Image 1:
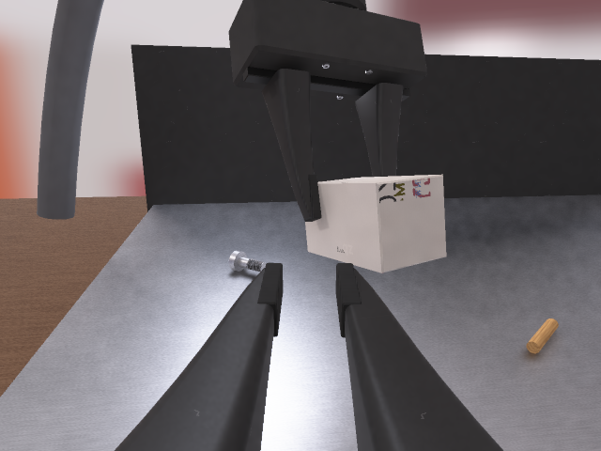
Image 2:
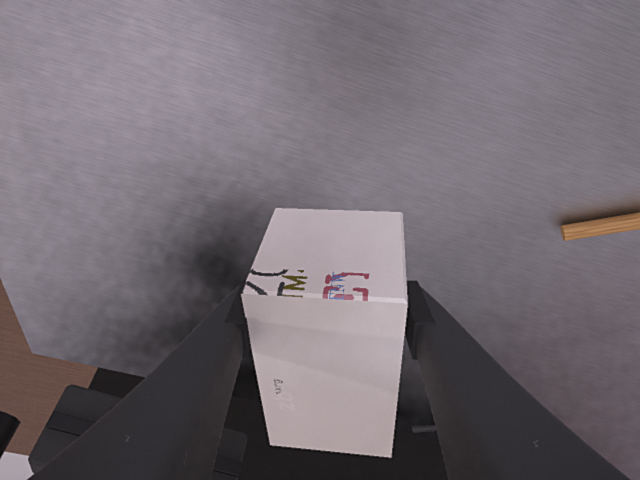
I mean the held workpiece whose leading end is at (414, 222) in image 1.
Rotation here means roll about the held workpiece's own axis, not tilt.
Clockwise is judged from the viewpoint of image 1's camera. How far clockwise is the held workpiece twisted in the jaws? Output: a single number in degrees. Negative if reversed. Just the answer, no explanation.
-6
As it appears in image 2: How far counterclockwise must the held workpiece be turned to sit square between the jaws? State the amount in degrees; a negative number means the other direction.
6
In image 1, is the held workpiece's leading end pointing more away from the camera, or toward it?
Toward
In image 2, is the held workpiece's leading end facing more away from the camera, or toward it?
Away
